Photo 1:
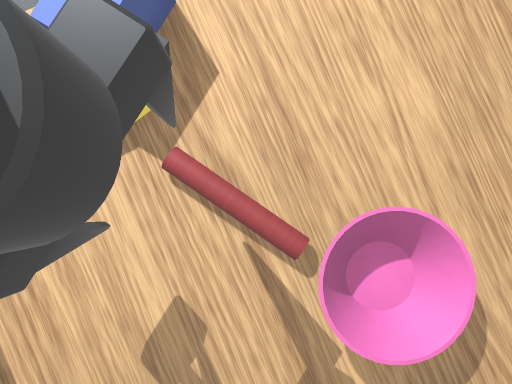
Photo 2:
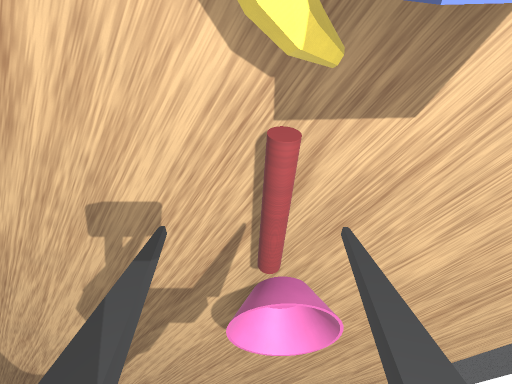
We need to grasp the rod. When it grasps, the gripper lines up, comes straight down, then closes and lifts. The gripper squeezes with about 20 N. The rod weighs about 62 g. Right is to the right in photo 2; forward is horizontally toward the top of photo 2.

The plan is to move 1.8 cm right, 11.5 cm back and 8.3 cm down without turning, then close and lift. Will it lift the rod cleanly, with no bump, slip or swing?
Yes
